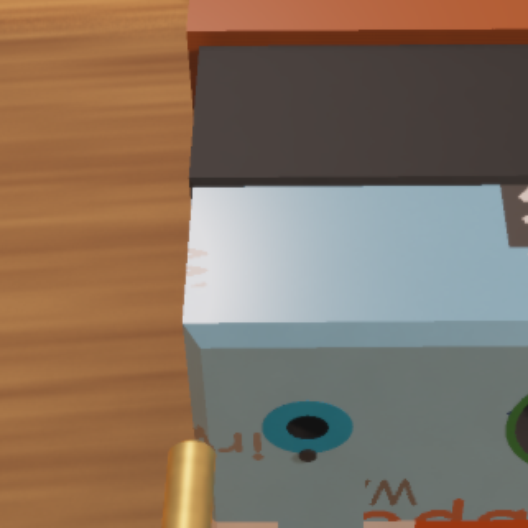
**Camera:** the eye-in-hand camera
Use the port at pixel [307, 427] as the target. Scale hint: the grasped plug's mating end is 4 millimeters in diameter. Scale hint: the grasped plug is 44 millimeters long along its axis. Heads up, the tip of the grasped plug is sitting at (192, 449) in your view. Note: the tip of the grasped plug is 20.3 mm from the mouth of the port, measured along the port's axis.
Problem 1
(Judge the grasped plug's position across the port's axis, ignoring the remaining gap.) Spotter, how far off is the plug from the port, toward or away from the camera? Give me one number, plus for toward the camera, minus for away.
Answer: +26.9 mm
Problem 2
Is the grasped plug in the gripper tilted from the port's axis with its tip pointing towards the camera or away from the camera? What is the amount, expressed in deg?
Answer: Away, 1°
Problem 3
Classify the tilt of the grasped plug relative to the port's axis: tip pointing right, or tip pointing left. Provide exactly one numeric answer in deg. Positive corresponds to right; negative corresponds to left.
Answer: +1
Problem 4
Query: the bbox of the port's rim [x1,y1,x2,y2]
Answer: [286, 415, 328, 439]
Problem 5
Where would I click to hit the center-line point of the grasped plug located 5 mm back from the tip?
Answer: (188, 501)
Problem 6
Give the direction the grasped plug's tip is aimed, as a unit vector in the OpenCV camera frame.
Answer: [0.00, -0.67, 0.75]
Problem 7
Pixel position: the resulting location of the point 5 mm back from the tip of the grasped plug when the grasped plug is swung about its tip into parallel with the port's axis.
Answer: (189, 502)
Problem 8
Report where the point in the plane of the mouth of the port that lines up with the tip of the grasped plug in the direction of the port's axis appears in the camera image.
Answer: (204, 263)
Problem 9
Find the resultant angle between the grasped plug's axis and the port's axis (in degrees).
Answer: 1°
